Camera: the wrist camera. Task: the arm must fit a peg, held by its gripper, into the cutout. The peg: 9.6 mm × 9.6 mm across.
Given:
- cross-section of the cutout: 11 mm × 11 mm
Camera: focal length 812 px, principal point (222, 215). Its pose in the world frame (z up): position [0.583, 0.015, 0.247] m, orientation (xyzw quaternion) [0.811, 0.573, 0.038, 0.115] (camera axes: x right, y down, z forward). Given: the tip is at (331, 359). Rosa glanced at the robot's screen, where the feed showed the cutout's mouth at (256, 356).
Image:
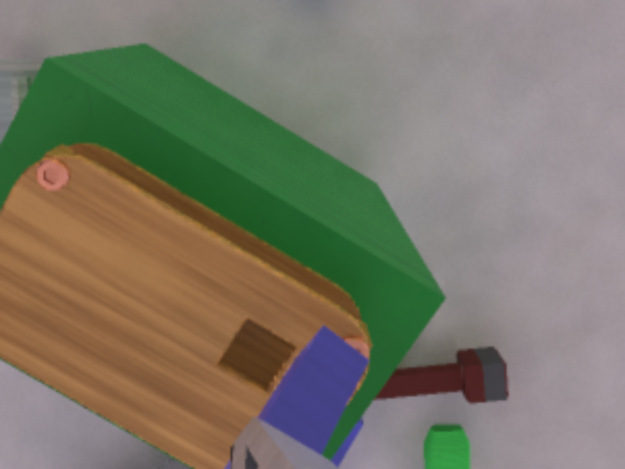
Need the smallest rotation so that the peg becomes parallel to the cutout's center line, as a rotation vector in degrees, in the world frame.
[-24, -3, 0]

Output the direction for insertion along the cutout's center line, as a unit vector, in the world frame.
[0.00, 0.00, -1.00]

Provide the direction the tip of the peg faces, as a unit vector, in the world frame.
[-0.06, 0.40, -0.91]

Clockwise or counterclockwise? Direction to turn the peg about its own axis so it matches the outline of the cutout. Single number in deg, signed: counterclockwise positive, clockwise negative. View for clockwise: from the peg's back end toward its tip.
2

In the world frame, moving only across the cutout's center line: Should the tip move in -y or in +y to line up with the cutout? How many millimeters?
14.1 mm -y

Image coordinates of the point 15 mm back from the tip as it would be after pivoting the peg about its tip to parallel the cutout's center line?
(337, 398)

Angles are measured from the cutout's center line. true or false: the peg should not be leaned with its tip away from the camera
false

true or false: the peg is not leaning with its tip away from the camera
true

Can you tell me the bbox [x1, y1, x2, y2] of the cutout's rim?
[217, 318, 296, 393]

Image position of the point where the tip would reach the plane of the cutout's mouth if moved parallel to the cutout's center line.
(327, 333)

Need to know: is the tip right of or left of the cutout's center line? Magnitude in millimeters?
13.4 mm right

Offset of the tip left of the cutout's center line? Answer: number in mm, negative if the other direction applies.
-13.4

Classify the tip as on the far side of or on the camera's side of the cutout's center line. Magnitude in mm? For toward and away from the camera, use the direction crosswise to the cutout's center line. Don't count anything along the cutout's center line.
4.3 mm to the camera's side

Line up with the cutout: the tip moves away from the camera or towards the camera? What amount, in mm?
4.3 mm away

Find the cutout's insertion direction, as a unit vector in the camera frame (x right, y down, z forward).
[0.07, -0.23, 0.97]

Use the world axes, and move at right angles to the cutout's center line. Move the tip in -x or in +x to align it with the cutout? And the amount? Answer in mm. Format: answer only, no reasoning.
0.2 mm +x

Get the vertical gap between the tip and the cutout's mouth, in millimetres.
11.9

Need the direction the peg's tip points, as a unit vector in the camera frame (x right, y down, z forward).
[0.42, -0.39, 0.82]
